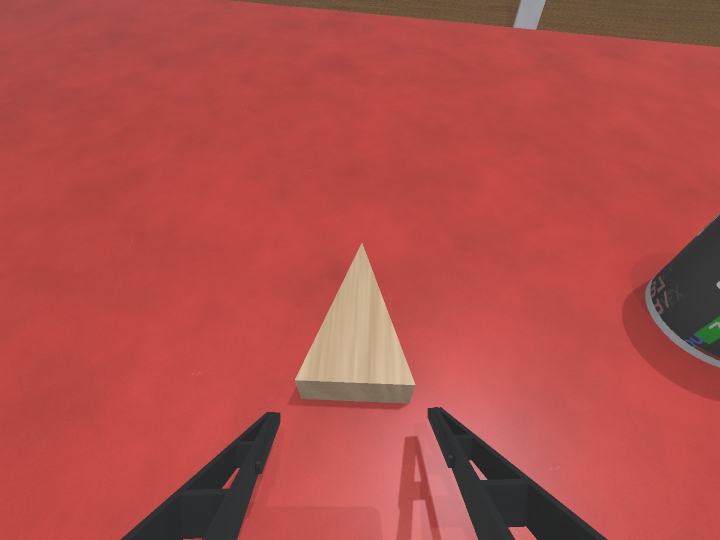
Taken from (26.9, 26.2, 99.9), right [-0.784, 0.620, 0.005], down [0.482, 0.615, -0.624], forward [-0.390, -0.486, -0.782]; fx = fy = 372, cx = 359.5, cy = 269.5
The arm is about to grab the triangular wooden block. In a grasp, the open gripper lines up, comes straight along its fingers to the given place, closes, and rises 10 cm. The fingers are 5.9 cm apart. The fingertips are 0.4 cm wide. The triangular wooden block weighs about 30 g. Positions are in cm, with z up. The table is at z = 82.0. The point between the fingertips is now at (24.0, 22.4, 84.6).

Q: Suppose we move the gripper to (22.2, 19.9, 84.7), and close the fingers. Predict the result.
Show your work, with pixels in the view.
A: Open fingertips: (287, 345) and (417, 342)
Their height above the table: 2.7 cm
Way in: clear.
Between the pads: nothing. They close 0.3 cm to the side of it.
Answer: The fingers miss it, and close on air.

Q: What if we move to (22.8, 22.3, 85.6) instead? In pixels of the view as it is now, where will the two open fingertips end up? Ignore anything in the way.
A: (303, 387) and (452, 383)

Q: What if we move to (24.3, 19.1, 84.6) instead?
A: (236, 361) and (370, 357)

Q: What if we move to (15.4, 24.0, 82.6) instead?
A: (450, 346) and (563, 343)

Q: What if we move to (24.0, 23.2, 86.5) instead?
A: (284, 419) and (452, 414)

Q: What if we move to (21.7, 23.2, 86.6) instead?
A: (339, 378) and (496, 374)

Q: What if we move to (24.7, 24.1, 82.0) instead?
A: (297, 480) and (436, 475)

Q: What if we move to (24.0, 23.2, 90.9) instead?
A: (259, 367) and (486, 361)
